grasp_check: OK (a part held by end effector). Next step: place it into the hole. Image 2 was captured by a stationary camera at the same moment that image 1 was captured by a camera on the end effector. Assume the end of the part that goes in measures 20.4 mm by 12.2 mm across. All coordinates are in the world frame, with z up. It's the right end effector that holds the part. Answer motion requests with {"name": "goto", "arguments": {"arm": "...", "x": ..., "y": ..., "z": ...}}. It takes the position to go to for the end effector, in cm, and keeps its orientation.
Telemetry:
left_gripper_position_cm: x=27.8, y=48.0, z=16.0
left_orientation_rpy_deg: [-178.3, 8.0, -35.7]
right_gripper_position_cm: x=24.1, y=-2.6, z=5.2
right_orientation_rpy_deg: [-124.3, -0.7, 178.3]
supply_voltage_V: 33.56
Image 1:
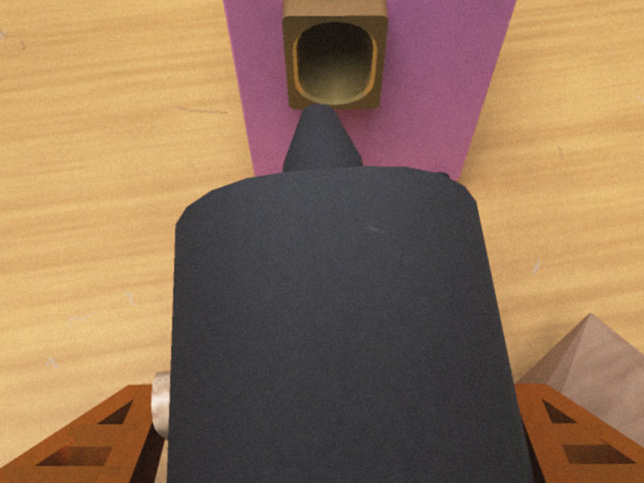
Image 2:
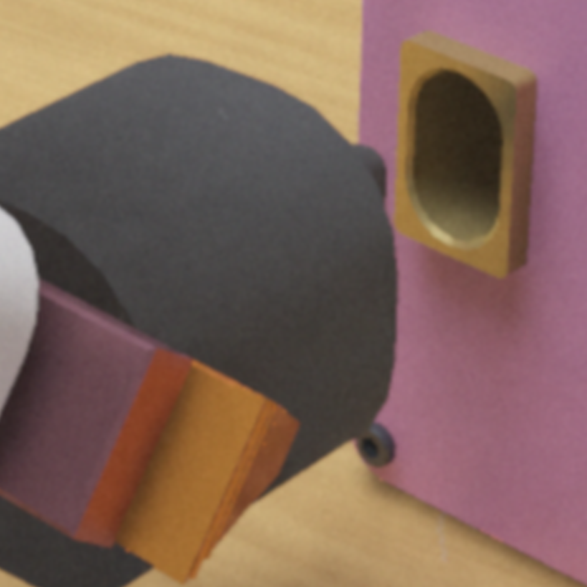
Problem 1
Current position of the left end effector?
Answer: x=27.8, y=48.0, z=16.0
